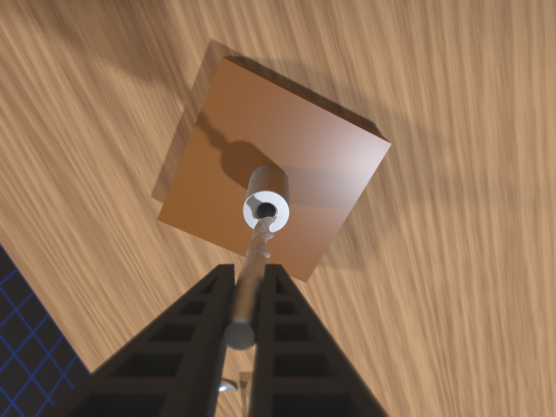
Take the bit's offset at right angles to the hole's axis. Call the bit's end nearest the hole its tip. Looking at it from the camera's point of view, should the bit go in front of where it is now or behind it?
front
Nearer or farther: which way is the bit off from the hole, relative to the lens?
Farther
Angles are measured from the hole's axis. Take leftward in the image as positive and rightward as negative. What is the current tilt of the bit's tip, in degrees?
-2°
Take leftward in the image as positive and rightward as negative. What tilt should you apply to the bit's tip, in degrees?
2°
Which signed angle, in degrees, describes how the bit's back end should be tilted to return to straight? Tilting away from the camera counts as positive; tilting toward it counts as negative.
+9°
